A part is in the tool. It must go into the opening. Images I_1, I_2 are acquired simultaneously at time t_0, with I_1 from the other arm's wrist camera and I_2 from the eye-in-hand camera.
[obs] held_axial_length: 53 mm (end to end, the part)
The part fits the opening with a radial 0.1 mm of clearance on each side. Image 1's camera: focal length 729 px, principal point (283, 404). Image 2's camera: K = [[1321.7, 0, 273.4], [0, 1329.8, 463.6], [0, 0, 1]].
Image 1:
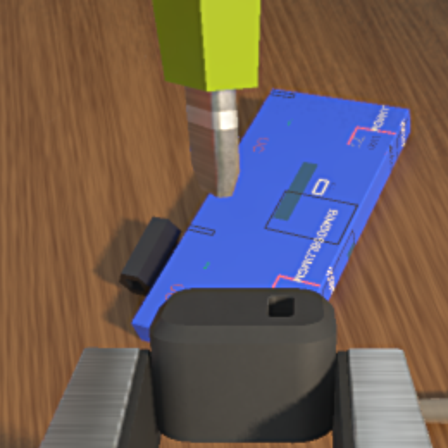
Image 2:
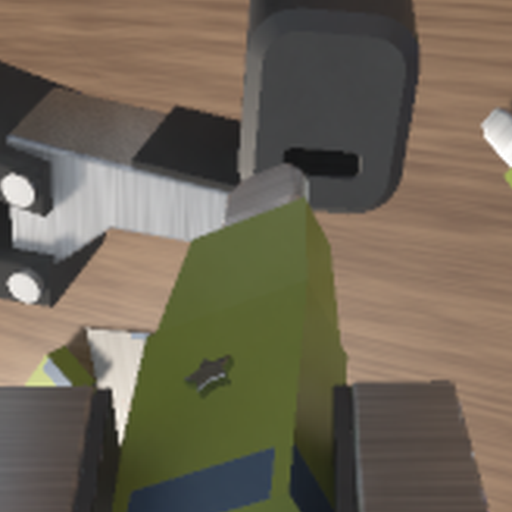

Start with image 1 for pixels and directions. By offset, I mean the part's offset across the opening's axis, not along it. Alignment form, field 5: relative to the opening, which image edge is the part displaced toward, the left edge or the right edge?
Left edge
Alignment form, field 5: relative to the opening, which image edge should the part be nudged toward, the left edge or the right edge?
Right edge
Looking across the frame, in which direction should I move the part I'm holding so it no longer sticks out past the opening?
To the right.
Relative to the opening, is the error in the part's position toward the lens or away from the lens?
Toward the lens
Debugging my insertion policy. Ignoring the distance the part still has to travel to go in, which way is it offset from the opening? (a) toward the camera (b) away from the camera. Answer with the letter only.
a
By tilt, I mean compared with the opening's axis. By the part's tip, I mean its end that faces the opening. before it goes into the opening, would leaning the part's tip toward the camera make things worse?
no
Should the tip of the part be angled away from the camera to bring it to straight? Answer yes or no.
no
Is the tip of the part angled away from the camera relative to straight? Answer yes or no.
yes
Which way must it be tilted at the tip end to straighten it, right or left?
left
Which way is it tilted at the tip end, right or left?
right
